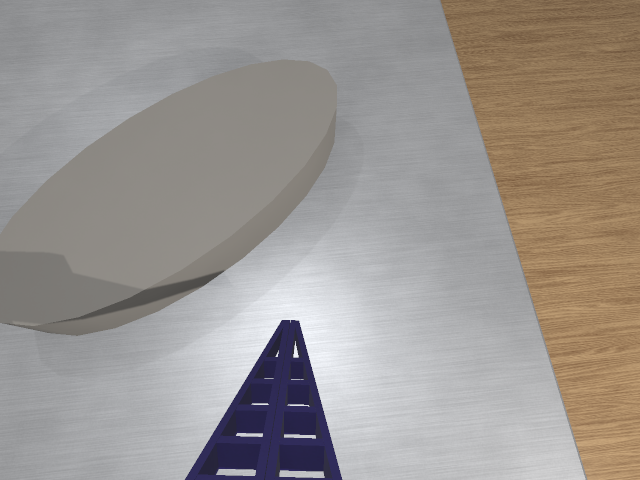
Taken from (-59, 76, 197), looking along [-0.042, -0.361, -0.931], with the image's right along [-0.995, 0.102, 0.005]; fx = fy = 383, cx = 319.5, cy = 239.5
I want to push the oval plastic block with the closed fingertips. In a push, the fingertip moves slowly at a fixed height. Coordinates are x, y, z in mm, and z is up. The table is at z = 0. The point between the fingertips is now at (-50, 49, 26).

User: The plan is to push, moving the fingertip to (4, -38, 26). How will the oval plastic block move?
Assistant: It slides along with almost no turn.
